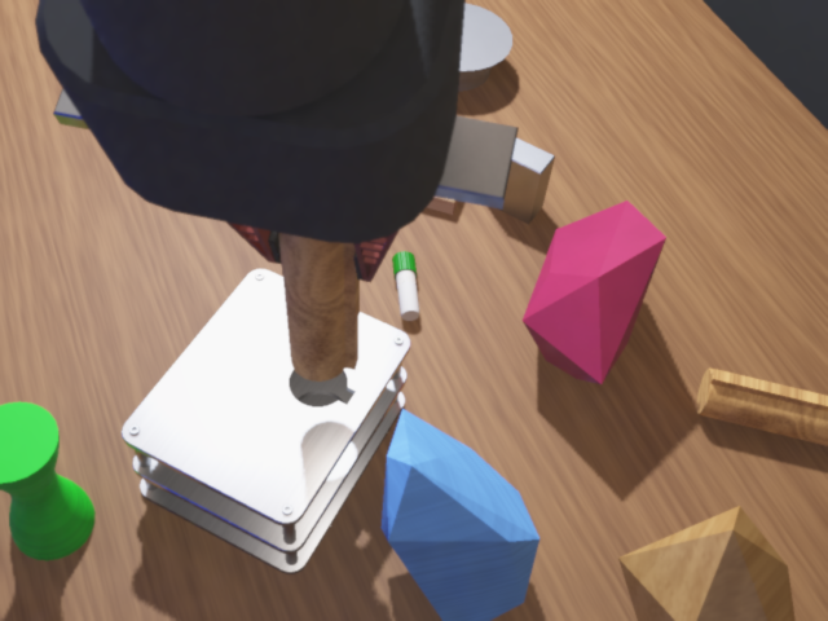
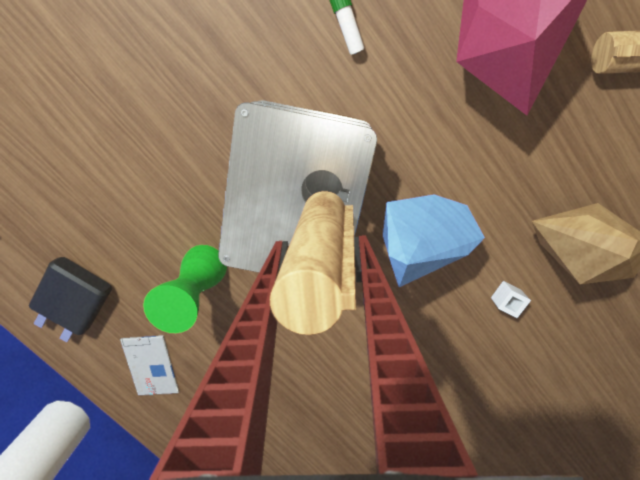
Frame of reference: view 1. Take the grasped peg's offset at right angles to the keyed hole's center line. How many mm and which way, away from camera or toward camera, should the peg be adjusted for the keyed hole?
5.7 mm away from the camera.

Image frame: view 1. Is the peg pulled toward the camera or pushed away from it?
pulled

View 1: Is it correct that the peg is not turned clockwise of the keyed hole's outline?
Yes
